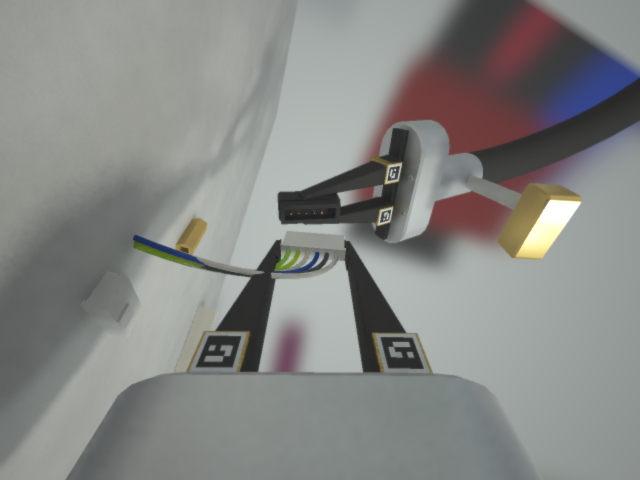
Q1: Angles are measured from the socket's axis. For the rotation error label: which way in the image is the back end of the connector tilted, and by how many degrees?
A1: Left, 15°

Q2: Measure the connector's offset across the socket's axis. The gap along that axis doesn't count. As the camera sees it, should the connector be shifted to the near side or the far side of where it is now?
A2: the near side

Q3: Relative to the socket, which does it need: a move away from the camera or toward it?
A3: toward
